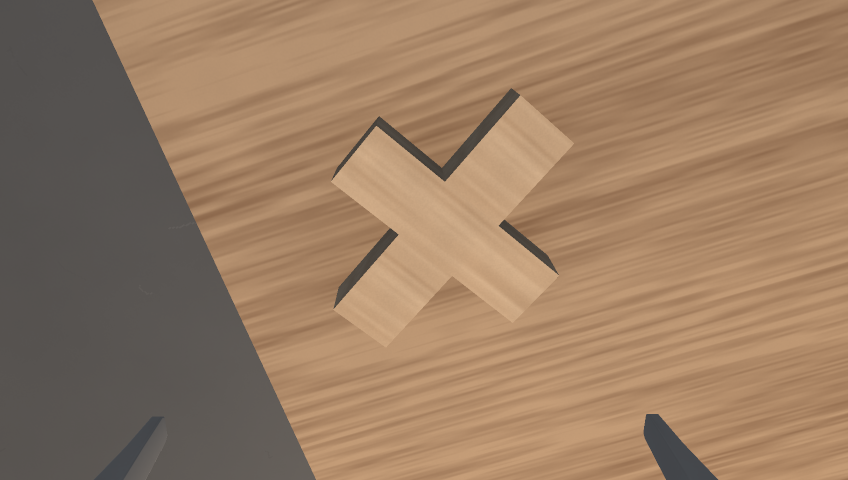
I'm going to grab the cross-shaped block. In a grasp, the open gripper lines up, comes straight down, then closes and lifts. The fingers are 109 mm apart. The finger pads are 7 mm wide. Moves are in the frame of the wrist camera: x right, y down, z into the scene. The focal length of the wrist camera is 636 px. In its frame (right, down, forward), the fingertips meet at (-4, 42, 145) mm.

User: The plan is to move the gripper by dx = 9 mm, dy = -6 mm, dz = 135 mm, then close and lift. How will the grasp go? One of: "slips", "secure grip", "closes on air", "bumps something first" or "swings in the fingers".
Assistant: slips

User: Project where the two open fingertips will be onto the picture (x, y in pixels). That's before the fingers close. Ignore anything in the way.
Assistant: (311, 322) and (559, 321)
